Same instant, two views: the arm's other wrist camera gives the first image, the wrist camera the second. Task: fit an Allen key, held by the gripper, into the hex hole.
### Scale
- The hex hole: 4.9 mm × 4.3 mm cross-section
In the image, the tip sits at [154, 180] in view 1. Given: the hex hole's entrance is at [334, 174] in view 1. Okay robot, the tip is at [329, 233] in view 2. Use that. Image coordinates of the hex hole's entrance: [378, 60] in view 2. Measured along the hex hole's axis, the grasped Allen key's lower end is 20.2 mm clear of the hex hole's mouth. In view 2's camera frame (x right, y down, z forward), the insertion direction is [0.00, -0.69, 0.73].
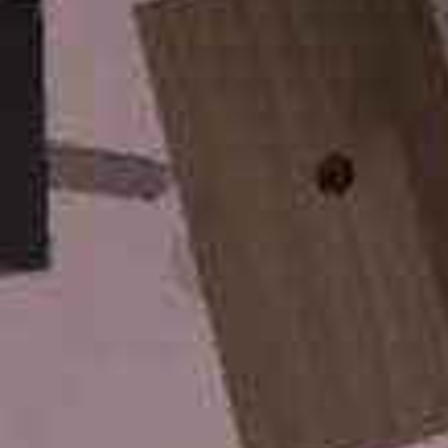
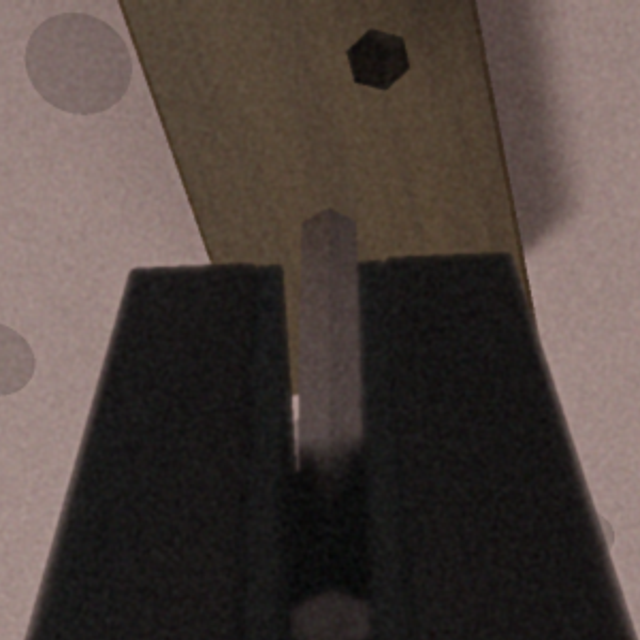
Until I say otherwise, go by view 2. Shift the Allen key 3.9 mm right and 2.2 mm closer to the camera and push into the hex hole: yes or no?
No. Turn the Allen key 12 degrees counterclockwise, as seen from its back end. Then make that move, and push it straight in.
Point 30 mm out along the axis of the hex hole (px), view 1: [110, 136]
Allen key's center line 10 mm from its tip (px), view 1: [64, 167]
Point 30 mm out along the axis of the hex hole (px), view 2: [394, 283]
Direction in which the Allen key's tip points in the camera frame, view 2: [0.00, -0.69, 0.73]
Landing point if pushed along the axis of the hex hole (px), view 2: [327, 92]
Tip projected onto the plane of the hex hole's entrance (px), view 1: [300, 200]
